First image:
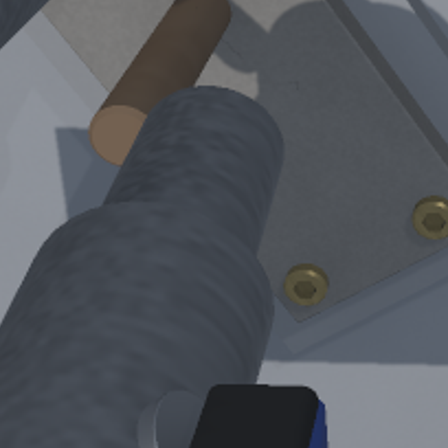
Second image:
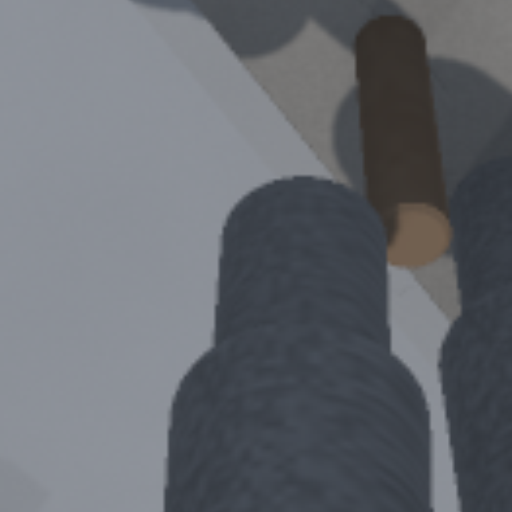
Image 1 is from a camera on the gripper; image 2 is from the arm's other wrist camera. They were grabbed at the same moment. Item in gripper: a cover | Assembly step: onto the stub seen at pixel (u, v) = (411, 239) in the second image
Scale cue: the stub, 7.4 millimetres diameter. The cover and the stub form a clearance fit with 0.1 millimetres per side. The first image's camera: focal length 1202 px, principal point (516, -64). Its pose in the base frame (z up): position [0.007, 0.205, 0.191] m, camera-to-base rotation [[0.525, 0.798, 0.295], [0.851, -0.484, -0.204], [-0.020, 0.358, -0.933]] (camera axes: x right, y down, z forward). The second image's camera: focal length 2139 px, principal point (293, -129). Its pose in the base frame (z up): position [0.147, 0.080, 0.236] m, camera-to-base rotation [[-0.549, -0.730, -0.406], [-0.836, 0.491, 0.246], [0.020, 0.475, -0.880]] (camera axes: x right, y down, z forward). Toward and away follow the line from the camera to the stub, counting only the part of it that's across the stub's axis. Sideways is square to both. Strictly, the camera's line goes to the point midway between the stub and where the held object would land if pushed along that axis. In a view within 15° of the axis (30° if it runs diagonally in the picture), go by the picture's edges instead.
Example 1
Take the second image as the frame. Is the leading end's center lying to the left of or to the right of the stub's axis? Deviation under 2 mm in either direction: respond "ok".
Left
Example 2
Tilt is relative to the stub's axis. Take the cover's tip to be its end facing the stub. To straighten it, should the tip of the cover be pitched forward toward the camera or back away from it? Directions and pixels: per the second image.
The tip should be pitched forward toward the camera.
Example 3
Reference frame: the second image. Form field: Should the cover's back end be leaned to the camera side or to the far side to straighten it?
The back end should be leaned 2° to the far side.
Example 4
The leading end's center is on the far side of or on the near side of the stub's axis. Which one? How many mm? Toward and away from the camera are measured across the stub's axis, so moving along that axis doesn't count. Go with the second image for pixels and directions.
Near side, 0.9 mm
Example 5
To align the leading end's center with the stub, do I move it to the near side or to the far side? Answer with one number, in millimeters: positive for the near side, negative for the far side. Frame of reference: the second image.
-0.9
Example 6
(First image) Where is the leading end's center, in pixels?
(213, 146)
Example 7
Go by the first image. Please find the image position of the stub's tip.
(121, 139)
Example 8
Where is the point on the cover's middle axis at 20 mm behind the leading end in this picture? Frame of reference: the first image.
(164, 271)
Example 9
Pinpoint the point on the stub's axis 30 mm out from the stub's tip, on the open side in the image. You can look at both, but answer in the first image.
(0, 331)
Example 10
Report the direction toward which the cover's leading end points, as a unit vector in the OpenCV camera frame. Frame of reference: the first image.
[-0.02, -0.39, 0.92]
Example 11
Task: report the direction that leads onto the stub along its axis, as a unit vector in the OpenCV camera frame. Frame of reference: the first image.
[0.02, -0.36, 0.93]
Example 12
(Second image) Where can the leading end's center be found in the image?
(303, 243)
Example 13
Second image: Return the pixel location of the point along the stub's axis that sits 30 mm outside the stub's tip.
(437, 482)
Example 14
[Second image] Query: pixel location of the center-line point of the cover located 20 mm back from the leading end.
(300, 391)
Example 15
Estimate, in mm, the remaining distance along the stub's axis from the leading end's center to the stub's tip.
0.5 mm
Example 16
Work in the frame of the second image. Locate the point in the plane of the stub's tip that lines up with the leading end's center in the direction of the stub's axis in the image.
(303, 239)
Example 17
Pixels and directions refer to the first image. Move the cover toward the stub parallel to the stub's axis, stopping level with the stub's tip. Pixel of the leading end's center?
(214, 144)
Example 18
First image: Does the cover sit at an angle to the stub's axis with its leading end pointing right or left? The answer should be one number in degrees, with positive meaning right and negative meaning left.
-3
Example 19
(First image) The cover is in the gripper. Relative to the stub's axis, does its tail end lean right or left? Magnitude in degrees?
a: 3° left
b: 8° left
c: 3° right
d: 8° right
c
